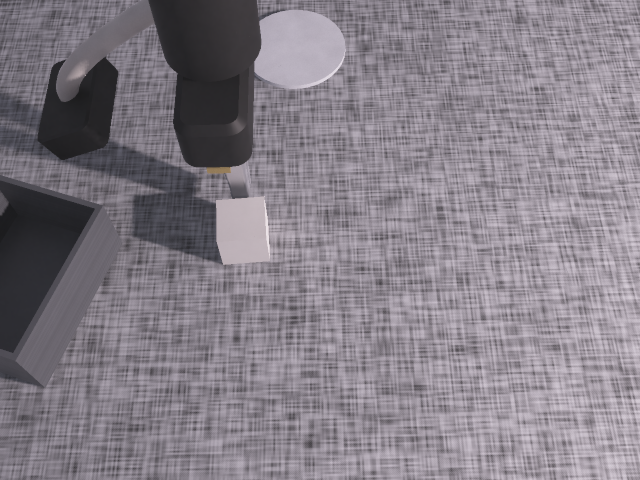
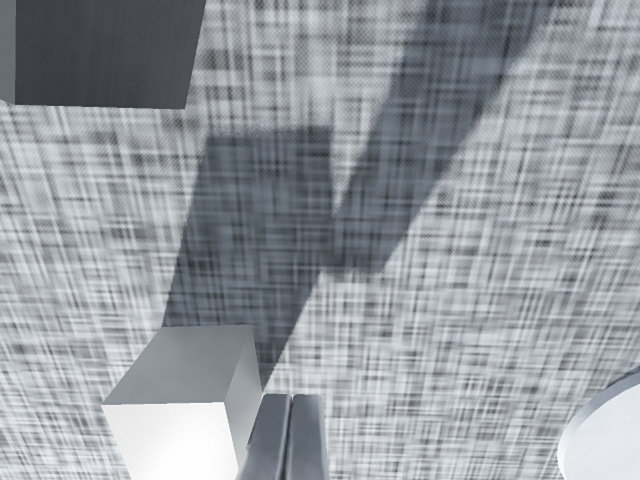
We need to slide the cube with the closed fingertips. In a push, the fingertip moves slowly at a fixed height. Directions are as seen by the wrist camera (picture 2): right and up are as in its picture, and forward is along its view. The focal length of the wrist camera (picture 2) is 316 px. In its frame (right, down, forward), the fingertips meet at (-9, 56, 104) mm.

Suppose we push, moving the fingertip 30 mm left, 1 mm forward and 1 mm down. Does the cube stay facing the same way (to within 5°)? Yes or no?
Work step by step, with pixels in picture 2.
The push goes from (292, 409) to (201, 412).
In picture 2, it goes mostly left.
The center of mass is at (197, 398). Projected to the push's height, it's at (191, 412).
The push's line passes through the center of mass.
Pushing left, through the center of mass, slides it with almost no turn.
Answer: Yes
